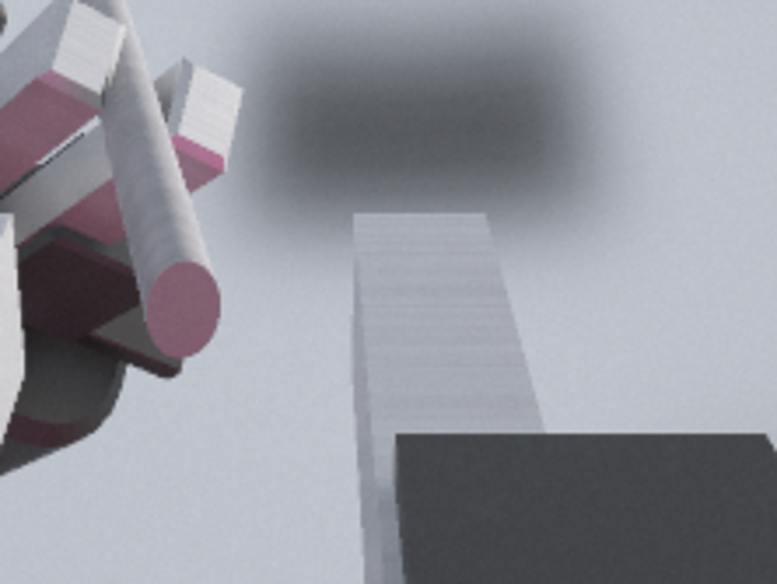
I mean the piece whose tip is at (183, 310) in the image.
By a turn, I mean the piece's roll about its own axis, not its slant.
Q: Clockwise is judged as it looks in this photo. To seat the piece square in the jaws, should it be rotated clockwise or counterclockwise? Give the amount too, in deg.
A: 31° clockwise
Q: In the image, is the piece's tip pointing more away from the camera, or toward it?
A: Toward
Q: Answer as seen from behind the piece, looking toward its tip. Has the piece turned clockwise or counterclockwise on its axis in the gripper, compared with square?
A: Clockwise
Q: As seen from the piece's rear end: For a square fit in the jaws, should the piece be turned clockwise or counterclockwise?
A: Counterclockwise
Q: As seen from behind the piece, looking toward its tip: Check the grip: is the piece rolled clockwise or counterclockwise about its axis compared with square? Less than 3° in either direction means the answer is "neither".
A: Clockwise
